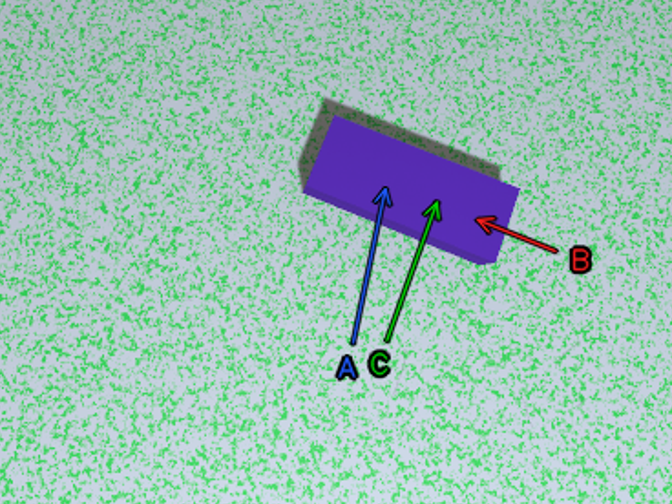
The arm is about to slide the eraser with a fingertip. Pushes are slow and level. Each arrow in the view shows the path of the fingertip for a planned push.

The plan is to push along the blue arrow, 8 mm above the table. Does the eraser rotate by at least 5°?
Yes.
